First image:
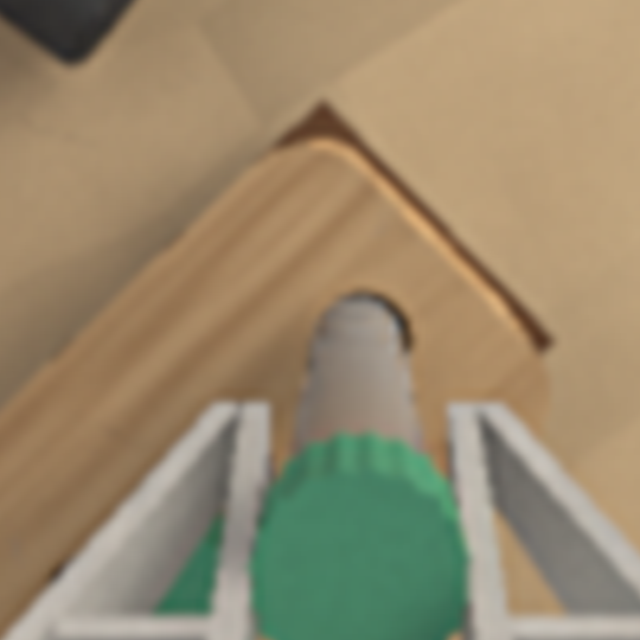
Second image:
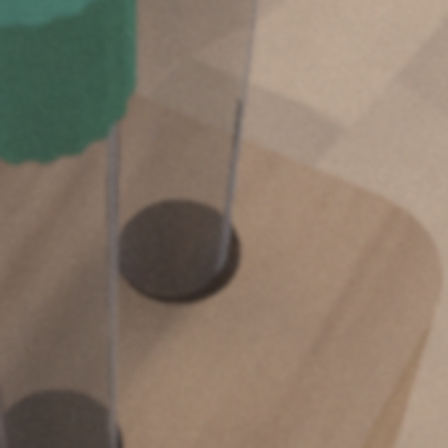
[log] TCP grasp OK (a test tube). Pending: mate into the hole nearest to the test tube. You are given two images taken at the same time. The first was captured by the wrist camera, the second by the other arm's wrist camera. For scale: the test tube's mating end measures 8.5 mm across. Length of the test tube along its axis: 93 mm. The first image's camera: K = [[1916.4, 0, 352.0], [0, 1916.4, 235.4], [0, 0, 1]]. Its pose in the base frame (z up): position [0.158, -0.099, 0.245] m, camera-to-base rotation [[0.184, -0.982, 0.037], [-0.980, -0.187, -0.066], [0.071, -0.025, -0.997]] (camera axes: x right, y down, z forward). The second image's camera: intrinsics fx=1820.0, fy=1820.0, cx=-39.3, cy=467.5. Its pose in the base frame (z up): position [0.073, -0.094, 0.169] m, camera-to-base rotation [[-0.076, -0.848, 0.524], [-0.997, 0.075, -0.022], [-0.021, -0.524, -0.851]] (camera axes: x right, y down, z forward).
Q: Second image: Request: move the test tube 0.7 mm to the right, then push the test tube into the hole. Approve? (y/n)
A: Yes. It's already straight, so go ahead.
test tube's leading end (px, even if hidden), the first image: (356, 339)
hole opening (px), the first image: (363, 339)
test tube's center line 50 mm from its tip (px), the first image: (357, 426)
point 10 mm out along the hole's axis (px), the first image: (362, 352)
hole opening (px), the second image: (178, 251)
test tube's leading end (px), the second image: (169, 251)
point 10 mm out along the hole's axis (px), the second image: (182, 172)
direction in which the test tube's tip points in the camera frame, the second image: [0.07, 0.43, 0.90]
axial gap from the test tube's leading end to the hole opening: 0.2 mm
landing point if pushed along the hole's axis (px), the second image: (169, 252)
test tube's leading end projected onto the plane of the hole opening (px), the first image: (356, 339)

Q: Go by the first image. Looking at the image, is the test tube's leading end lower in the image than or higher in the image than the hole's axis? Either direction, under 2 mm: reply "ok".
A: ok
